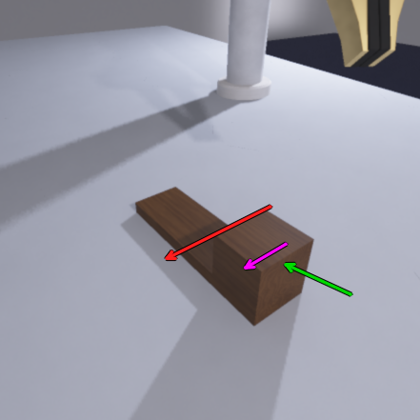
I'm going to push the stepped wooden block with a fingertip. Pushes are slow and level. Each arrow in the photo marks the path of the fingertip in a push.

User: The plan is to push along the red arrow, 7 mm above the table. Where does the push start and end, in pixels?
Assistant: From (270, 206) to (166, 258)

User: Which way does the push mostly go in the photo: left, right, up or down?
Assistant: left

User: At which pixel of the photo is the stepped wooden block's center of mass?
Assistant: (227, 247)

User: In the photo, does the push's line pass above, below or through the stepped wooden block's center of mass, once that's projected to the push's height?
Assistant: Above it

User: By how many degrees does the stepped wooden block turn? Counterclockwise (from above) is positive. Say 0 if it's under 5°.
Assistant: 53
